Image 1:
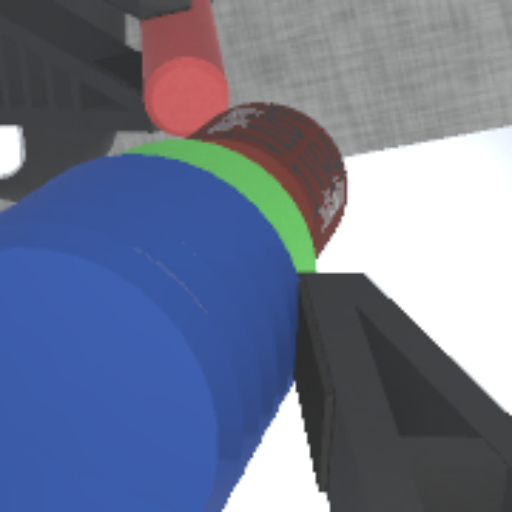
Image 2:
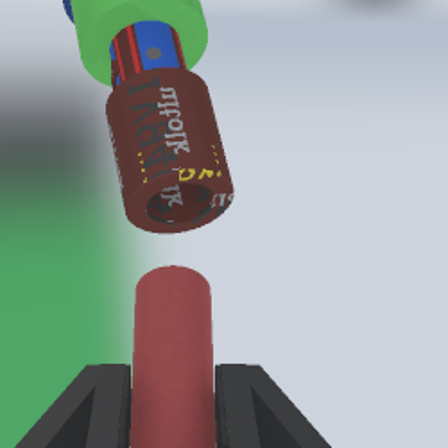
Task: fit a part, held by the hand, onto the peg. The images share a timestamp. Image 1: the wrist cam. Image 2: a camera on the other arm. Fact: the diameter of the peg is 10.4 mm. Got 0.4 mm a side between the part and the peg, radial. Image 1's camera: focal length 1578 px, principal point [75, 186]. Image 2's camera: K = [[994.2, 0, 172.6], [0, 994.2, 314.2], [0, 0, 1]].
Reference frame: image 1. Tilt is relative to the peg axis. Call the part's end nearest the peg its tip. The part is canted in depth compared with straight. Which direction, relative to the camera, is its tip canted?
Away from the camera
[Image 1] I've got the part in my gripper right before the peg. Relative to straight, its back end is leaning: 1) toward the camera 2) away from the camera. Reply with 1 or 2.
1
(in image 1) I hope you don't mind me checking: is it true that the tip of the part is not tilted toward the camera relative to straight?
Yes
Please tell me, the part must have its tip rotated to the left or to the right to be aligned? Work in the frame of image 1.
To the left.
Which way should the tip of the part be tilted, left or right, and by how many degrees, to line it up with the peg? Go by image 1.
Left, 14.8 degrees
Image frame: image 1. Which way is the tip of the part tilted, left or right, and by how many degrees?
Right, 14.8 degrees
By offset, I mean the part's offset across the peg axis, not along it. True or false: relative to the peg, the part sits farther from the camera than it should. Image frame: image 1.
True
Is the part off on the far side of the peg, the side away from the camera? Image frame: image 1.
Yes
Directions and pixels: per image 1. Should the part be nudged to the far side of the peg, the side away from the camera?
No
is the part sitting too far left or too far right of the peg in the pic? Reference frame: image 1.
too far right
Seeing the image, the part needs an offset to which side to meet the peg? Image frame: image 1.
The left
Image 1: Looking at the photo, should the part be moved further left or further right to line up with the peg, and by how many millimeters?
Further left, 7 mm
